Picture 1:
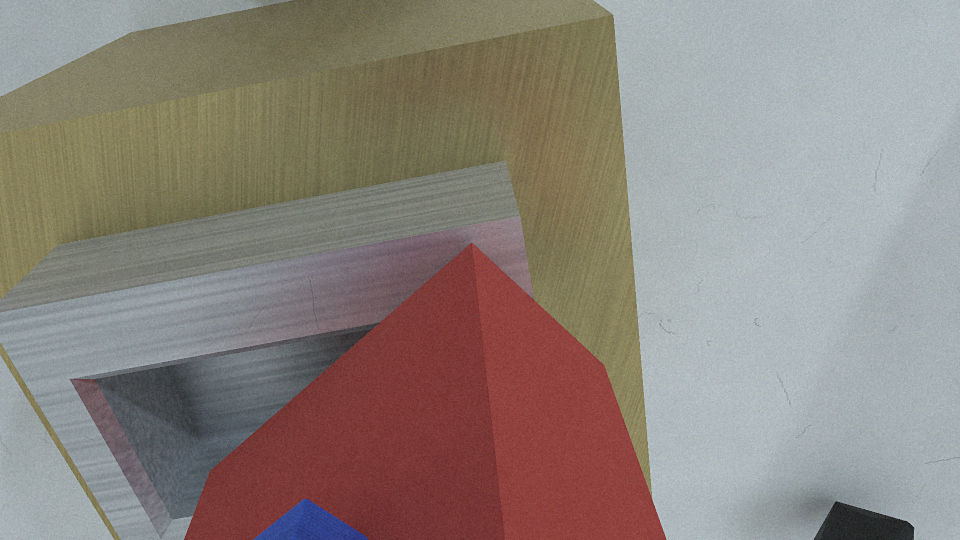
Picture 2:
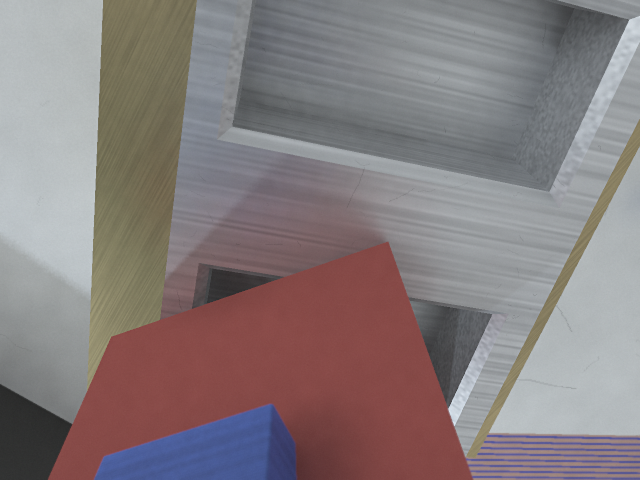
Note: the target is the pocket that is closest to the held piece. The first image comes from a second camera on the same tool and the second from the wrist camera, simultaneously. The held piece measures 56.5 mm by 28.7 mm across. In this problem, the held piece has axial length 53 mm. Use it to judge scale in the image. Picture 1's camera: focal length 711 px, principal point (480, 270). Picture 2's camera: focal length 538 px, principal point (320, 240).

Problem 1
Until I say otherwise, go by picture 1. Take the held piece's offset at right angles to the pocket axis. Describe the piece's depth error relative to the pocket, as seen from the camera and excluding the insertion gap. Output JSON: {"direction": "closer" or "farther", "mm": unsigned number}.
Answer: {"direction": "closer", "mm": 4.2}
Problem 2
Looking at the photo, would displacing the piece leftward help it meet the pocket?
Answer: Yes
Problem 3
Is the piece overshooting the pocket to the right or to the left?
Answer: right
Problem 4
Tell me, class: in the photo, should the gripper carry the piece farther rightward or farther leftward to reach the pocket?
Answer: It should carry it farther leftward.
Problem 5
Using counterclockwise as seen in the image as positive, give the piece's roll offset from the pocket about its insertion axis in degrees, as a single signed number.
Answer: 33
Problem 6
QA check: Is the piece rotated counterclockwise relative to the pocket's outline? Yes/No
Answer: Yes
